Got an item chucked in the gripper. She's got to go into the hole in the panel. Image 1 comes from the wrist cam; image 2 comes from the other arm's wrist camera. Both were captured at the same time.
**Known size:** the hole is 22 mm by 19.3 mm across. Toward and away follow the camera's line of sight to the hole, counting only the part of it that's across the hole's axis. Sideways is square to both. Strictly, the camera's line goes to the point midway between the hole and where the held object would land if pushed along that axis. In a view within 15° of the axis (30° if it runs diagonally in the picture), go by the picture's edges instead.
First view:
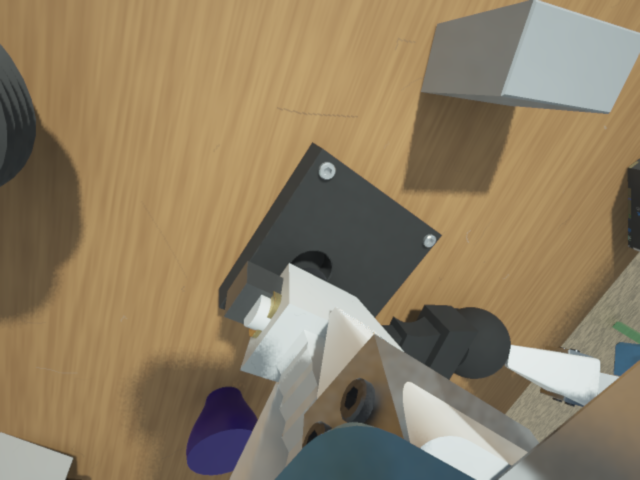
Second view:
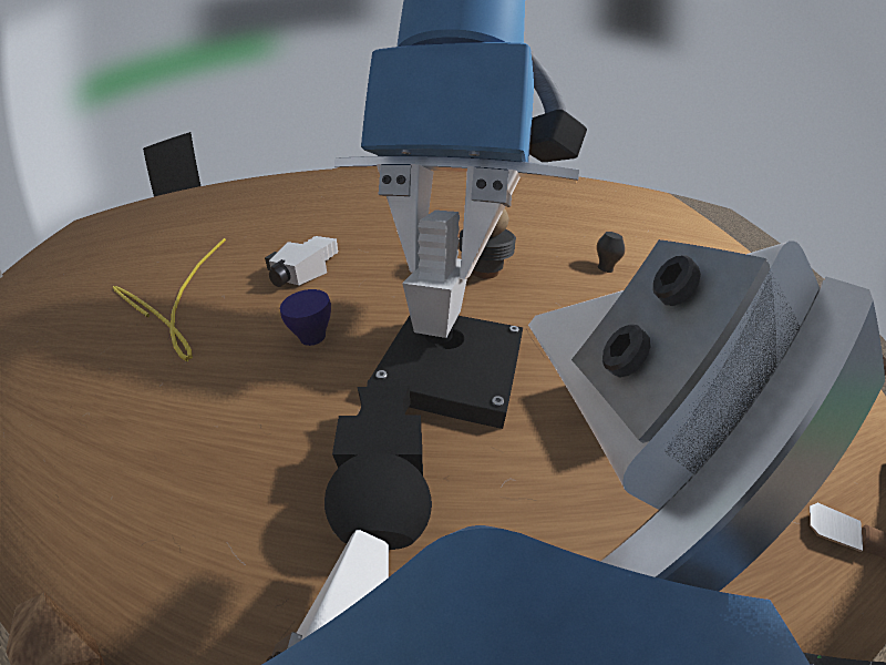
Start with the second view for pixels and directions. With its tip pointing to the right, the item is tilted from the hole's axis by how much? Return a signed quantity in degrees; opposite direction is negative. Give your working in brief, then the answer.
Tip at (438, 336)
50 mm back along its center line: (439, 257)
If it were straight, that would be at (439, 261)
The difference has a component of 0.2 px to the right
At about 1.9 px/mm, that's 0.2 / 1.9 = 0.1 mm
Its tail end leans asin(0.1 / 50) = 0° that way
Answer: 0

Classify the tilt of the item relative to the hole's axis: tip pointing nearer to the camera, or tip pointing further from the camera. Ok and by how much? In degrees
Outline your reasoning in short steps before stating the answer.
If it were straight, the item would be seen about 51° from end-on
It's seen about 58° from end-on
Its tail end leans 58 - 51 = 7° further from the camera, so its tip points nearer to the camera
Answer: Nearer, 7°

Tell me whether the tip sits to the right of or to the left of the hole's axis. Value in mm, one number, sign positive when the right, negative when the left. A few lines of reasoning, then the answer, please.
Tip at (438, 336), hole at (447, 337)
Gap along the axis ≈ 1.0 mm
Pushed straight in, it lands at (438, 337)
Its miss has a component of 9.3 px to the left
Scale that way ≈ 1.66 px/mm
Offset = 9.3 / 1.66 = 5.6 mm
Answer: -5.6
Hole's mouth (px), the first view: (310, 271)
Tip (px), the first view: (306, 284)
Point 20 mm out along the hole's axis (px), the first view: (325, 301)
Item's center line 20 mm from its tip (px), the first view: (315, 314)
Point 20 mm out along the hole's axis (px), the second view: (448, 310)
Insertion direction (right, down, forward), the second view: [-0.02, 0.79, 0.62]
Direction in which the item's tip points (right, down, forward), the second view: [-0.02, 0.85, 0.52]
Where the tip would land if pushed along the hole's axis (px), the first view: (306, 282)
